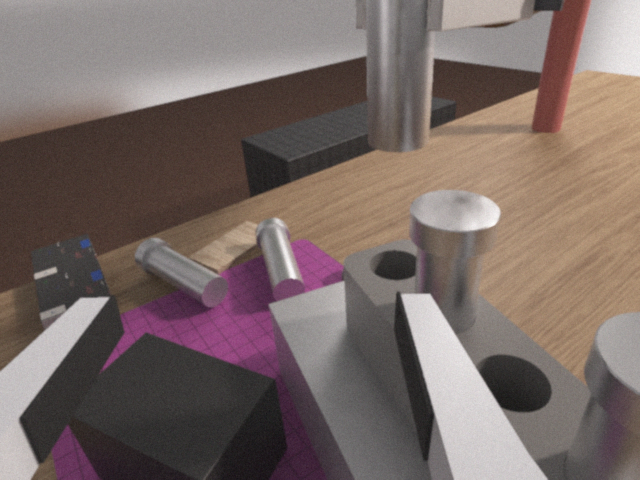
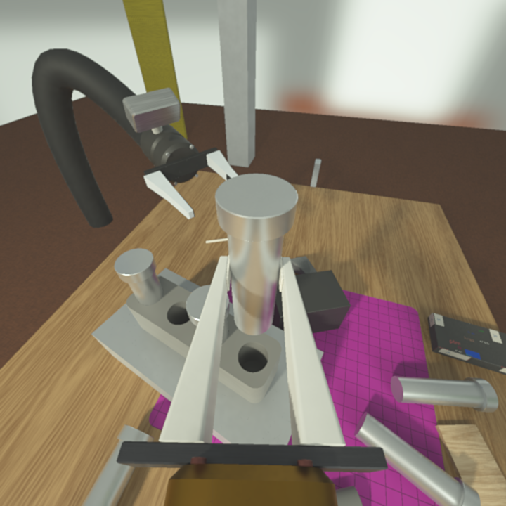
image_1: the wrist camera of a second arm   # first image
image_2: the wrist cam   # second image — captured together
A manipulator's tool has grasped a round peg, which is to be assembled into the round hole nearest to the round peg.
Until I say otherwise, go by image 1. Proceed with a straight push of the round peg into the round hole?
Yes. It's lined up and straight, so slide it straight in.
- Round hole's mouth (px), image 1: (395, 264)
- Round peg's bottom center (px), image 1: (398, 141)
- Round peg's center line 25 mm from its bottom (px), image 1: (399, 92)
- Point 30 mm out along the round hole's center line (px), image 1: (396, 222)
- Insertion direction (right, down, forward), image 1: [0.07, 0.84, 0.53]
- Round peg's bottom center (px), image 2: (253, 317)
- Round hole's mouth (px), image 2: (253, 356)
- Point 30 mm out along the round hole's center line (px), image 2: (253, 343)
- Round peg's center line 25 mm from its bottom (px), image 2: (254, 299)
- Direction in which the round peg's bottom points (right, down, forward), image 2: [-0.01, 0.71, 0.71]
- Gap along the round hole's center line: 79 mm
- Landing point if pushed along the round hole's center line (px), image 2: (252, 356)
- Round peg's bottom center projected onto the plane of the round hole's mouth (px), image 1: (395, 264)
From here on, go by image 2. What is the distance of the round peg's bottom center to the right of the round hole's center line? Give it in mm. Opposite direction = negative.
0
